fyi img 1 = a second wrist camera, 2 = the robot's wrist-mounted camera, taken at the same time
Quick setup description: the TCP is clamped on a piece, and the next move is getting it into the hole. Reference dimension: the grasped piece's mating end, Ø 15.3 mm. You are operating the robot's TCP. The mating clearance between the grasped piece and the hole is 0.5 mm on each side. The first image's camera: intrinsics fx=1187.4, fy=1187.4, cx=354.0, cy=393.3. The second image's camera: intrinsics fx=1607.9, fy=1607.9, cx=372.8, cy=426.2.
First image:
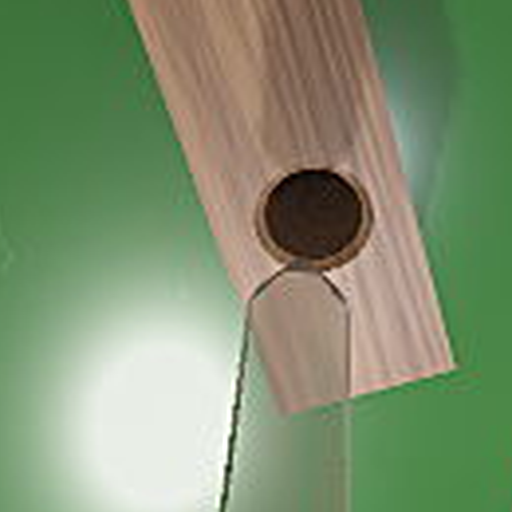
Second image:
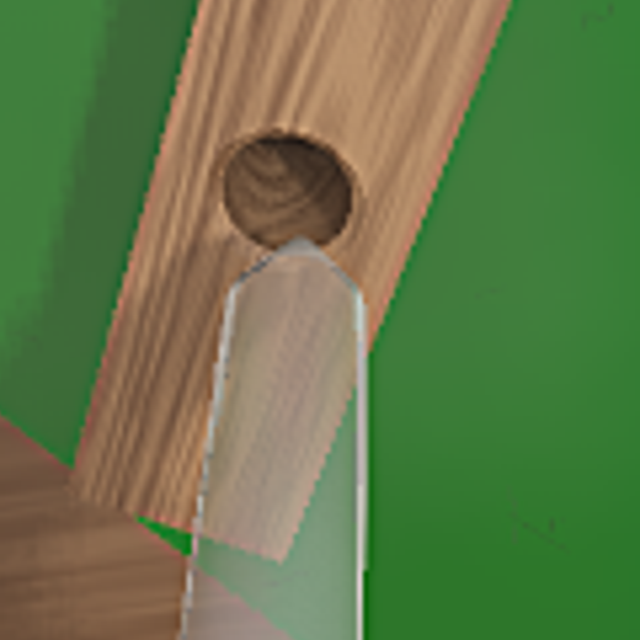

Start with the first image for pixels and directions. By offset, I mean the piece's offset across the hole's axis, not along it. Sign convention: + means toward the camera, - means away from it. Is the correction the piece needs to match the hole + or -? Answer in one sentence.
The correction is +.

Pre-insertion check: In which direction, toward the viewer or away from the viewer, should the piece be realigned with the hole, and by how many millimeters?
Toward the viewer, 2 mm

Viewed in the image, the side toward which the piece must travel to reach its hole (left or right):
Right

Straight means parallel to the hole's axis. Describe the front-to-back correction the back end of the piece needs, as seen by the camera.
Leaning toward the camera

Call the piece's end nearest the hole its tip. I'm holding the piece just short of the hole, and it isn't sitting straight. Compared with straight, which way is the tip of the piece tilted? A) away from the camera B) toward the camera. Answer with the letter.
B

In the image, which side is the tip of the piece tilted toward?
Right

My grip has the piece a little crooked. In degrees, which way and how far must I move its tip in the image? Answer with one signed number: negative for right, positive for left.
5°

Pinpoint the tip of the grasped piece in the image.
(301, 268)

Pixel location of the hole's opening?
(314, 219)

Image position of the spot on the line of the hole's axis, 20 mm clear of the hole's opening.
(321, 274)

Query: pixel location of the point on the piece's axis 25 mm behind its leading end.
(295, 359)

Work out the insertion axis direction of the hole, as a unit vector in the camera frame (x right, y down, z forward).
[-0.08, -0.54, 0.84]

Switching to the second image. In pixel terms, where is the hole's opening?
(284, 202)

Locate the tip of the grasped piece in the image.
(299, 252)

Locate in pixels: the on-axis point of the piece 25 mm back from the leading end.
(290, 375)

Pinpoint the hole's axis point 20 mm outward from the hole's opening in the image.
(257, 289)

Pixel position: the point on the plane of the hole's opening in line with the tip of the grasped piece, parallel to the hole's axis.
(314, 198)

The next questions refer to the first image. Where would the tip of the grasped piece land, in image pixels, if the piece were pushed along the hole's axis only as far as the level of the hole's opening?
(298, 234)
